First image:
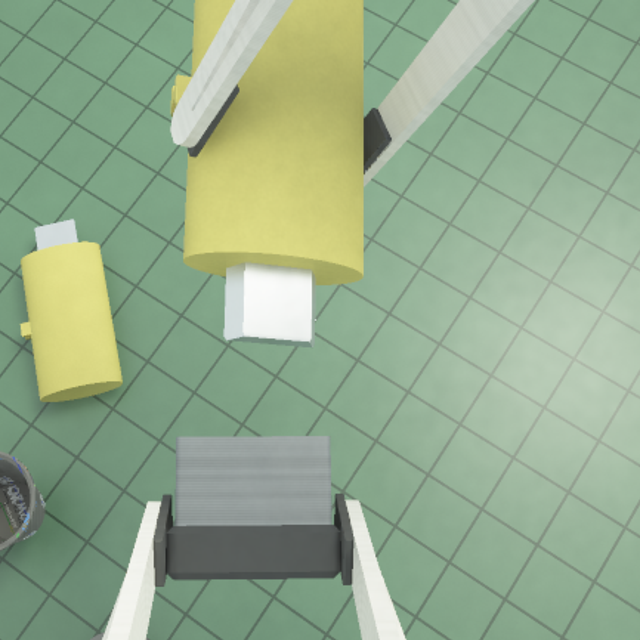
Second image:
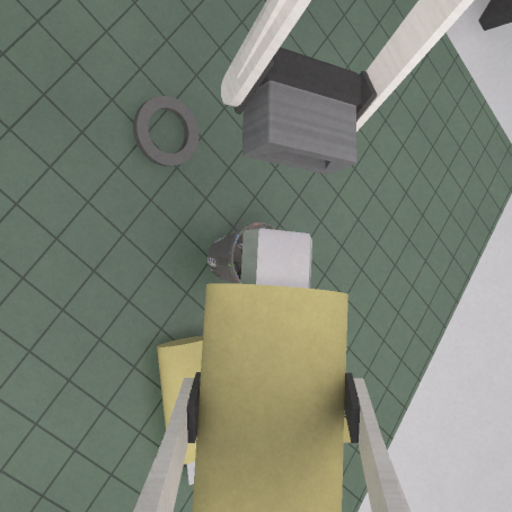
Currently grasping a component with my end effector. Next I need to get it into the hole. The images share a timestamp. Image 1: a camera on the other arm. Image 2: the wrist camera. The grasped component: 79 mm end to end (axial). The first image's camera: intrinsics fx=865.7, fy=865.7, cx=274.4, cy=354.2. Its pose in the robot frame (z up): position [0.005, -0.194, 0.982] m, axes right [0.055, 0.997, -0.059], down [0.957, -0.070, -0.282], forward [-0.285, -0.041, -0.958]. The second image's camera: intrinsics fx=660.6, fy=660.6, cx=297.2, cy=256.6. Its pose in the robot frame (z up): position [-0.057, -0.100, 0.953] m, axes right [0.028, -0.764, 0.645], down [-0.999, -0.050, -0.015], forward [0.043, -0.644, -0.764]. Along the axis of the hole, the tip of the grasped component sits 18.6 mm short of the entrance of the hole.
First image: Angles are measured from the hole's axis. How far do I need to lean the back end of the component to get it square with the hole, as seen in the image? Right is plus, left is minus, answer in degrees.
-2°
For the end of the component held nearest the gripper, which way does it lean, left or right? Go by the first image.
right
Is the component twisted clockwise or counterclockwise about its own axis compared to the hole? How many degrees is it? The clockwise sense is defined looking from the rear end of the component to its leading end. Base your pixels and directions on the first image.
Counterclockwise, 15 deg
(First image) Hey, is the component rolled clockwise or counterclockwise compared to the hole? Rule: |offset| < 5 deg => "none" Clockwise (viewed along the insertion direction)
Counterclockwise
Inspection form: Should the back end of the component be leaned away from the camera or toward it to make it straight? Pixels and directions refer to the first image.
The back end should be leaned 2° toward the camera.
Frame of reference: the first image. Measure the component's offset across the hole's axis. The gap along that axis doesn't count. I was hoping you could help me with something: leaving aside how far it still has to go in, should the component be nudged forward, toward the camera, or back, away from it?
forward
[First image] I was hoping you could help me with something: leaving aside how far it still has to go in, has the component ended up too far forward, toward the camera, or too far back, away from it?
back
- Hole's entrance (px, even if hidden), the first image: (253, 439)
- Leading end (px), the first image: (273, 341)
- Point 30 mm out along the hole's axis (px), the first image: (253, 279)
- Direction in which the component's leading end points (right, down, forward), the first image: [-0.02, 0.98, -0.21]
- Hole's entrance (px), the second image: (300, 159)
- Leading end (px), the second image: (281, 232)
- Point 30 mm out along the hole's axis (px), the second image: (300, 278)
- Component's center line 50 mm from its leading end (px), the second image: (272, 442)
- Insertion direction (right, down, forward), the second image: [0.00, -0.99, 0.16]
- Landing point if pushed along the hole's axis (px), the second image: (282, 159)
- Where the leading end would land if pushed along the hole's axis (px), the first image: (274, 440)
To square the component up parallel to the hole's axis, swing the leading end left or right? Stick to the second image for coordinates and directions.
Left
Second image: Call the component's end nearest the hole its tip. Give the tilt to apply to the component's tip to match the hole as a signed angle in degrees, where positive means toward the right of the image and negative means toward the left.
-2°
